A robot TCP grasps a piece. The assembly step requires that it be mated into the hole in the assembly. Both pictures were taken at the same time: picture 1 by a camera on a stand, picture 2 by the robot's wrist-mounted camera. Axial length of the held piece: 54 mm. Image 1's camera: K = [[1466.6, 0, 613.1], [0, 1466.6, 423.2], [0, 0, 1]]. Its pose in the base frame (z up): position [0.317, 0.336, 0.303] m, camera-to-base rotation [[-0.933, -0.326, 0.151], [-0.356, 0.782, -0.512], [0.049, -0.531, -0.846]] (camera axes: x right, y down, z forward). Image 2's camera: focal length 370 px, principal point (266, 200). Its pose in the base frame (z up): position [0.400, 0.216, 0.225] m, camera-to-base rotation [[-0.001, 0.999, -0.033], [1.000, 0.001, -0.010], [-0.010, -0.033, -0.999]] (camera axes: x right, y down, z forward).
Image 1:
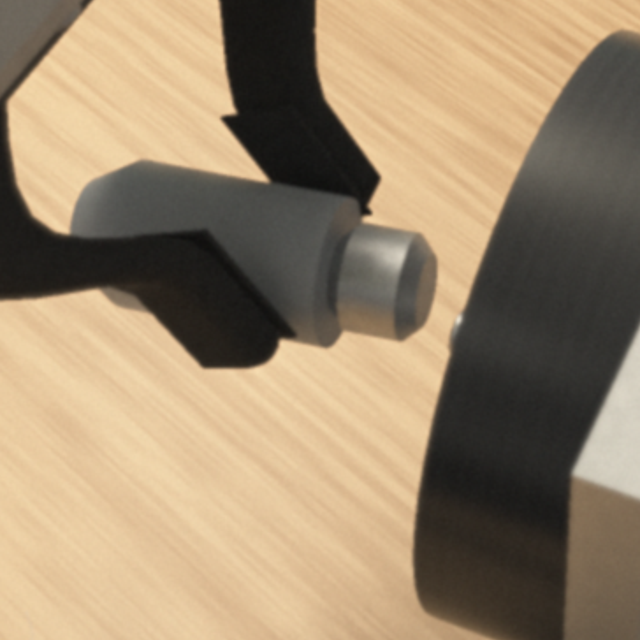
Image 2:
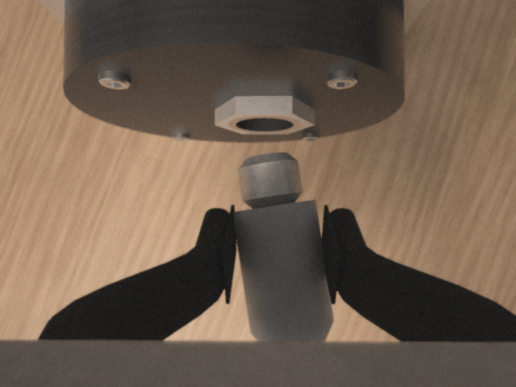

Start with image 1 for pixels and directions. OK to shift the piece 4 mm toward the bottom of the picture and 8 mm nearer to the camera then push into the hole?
No. That move goes the wrong way. Tilt the piece's rear end 8° toward the top of the picture and 4° further from the camera, pivoting on its leading end. Shift the piece 4 mm toward the bottom of the picture and 8 mm further from the camera. Then guide it straight in.
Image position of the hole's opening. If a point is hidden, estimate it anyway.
(496, 344)
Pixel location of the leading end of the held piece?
(426, 290)
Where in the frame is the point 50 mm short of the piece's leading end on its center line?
(119, 231)
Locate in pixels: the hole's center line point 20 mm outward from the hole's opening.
(381, 304)
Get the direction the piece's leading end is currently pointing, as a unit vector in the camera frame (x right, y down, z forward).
[0.98, 0.20, -0.09]
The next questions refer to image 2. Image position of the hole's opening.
(264, 125)
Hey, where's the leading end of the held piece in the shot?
(266, 156)
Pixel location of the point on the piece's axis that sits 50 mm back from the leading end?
(293, 332)
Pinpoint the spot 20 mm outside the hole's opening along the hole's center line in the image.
(264, 190)
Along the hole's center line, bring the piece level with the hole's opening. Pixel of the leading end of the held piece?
(266, 117)
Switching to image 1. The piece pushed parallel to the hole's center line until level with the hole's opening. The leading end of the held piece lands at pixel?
(493, 313)
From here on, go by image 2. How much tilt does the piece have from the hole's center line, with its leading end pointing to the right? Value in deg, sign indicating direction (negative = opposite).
-9
